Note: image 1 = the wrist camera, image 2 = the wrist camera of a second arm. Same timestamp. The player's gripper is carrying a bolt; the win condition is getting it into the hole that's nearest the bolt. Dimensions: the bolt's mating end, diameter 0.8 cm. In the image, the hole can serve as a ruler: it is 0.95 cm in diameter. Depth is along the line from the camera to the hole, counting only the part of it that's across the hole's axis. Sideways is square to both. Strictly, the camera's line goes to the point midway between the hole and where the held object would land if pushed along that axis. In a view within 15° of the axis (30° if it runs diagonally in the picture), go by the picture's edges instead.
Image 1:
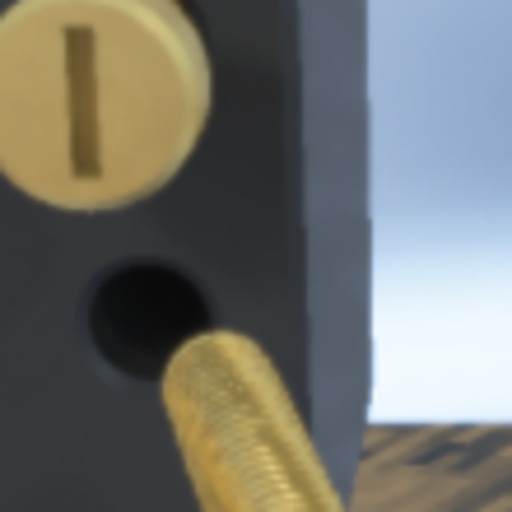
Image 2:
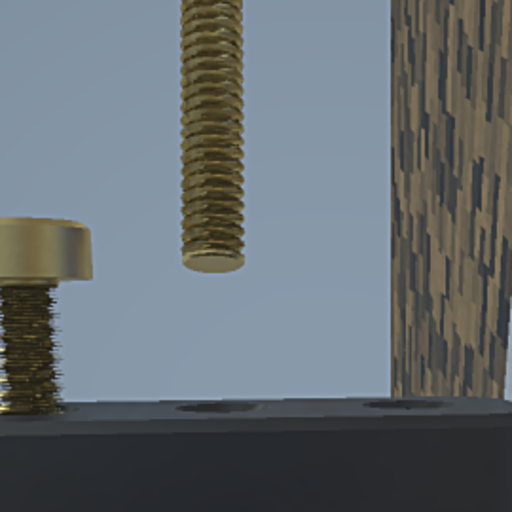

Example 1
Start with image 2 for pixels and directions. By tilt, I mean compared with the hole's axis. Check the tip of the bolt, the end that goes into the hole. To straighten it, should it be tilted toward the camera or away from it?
Away from it
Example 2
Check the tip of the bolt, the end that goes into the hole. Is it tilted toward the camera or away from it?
Toward the camera
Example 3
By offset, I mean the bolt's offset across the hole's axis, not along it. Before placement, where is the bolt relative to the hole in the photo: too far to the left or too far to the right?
It's too far to the left.
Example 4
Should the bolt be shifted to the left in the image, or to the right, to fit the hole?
It should be shifted to the right.
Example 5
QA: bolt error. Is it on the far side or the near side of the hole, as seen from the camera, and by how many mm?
Far side, 8 mm
